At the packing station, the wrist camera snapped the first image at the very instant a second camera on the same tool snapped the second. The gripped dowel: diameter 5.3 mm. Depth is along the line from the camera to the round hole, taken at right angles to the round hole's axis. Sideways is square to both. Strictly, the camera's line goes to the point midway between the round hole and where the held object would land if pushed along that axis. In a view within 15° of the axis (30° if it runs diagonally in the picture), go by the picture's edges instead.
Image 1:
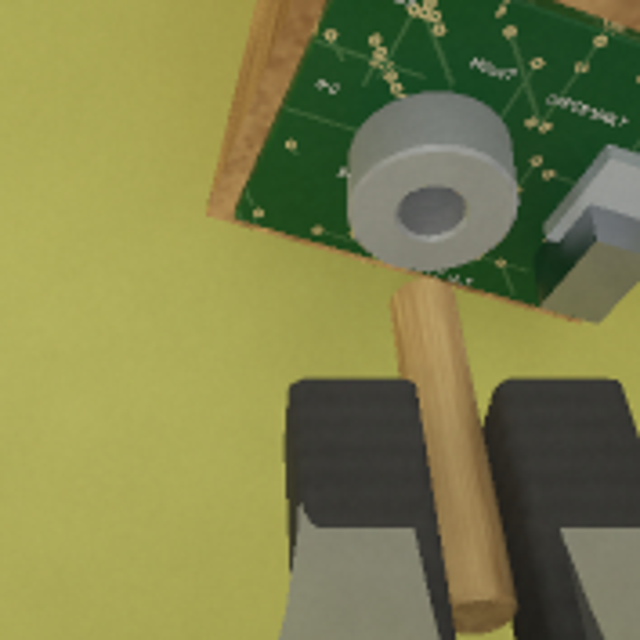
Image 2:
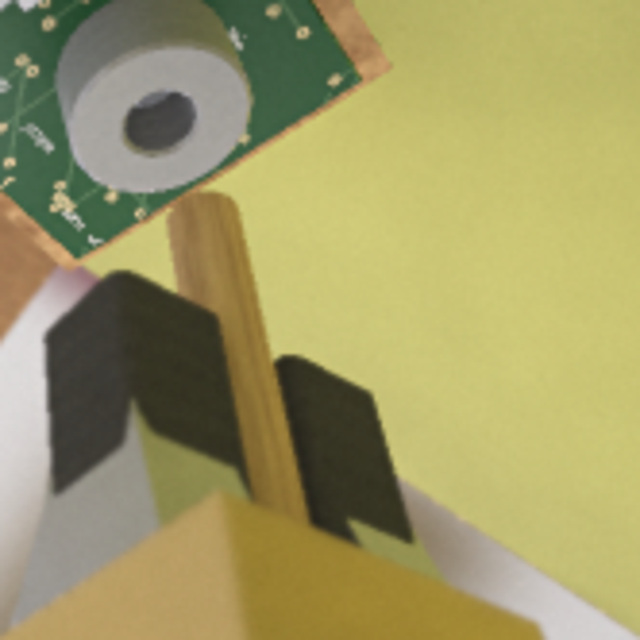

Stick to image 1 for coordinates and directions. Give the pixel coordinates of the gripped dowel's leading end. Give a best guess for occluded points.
(421, 299)
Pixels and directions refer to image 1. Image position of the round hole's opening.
(432, 214)
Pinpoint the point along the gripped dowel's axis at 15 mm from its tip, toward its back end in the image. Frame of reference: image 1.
(446, 444)
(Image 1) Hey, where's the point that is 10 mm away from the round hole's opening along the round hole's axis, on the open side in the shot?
(436, 301)
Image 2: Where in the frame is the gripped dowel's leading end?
(202, 214)
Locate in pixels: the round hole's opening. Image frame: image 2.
(161, 124)
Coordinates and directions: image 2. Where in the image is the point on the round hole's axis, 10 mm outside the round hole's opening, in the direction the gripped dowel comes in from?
(190, 209)
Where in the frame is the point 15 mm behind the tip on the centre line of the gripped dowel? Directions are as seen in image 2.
(232, 372)
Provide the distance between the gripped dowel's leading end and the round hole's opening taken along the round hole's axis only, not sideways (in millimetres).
10
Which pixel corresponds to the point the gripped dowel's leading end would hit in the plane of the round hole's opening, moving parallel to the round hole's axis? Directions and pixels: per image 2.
(172, 130)
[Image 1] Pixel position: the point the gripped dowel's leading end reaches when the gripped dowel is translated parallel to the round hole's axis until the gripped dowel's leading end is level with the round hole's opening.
(417, 213)
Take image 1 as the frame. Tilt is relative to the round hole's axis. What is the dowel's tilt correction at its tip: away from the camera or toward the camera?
The tip needs 3° toward the camera.
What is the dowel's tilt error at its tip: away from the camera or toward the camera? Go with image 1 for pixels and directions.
The tip is off by 3° away from the camera.
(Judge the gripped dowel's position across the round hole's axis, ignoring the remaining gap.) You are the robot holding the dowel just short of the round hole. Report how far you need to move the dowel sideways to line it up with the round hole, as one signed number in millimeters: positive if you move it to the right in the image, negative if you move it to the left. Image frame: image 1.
+1 mm
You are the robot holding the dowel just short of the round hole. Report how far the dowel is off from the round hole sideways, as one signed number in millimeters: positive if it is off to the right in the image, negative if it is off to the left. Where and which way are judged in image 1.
-1 mm
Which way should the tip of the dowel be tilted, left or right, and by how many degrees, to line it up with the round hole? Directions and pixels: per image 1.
Right, 5 degrees
